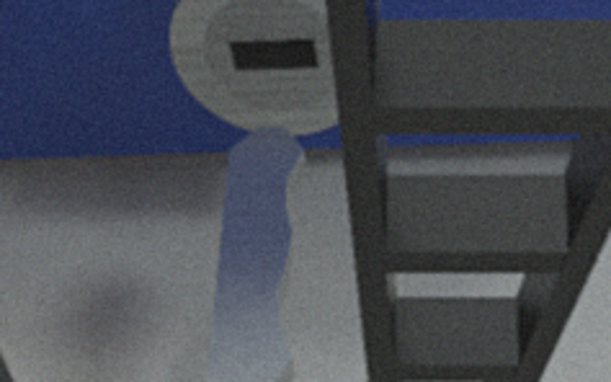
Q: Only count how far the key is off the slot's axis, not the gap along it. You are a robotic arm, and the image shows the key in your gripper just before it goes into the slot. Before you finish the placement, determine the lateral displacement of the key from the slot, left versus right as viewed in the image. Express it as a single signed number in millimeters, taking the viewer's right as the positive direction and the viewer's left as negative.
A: +0.7 mm

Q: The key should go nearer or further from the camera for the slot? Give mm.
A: Nearer, 1.9 mm.

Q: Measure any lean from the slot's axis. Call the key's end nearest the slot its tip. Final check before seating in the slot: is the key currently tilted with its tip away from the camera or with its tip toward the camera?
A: It is tilted with its tip 2° toward the camera.

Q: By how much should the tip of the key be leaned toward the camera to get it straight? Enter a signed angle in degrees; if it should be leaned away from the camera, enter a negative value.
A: -2°

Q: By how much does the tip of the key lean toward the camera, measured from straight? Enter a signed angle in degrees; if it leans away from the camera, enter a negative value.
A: 2°
